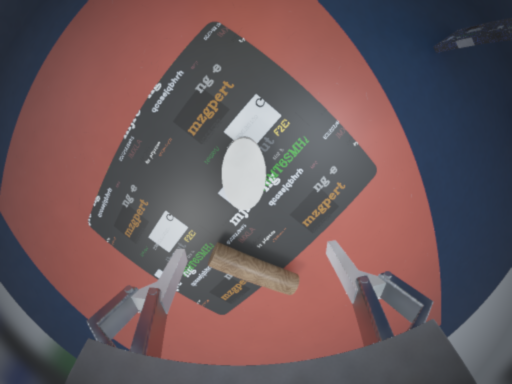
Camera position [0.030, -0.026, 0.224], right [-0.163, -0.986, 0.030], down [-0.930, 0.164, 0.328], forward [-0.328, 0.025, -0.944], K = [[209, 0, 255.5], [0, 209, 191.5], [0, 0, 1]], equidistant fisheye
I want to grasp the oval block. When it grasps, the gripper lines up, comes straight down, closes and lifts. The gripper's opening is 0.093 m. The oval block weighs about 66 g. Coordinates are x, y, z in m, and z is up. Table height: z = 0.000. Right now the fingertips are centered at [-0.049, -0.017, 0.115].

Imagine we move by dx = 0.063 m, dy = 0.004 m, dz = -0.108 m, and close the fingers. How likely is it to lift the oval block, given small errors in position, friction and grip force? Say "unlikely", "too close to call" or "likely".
too close to call

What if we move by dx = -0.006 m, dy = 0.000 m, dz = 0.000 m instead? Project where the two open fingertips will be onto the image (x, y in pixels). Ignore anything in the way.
[188, 261] and [326, 254]

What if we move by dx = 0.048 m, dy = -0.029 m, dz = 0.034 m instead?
[195, 199] and [403, 187]

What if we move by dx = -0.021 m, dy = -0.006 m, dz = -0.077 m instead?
[217, 226] and [308, 221]

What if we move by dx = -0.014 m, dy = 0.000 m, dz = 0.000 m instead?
[192, 271] and [326, 263]

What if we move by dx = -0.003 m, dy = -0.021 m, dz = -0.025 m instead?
[222, 236] and [341, 228]

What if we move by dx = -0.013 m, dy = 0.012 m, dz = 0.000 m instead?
[176, 271] and [309, 265]

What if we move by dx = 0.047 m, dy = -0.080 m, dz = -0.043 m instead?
[287, 152] and [390, 152]

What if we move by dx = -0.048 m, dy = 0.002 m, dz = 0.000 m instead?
[204, 303] and [323, 295]
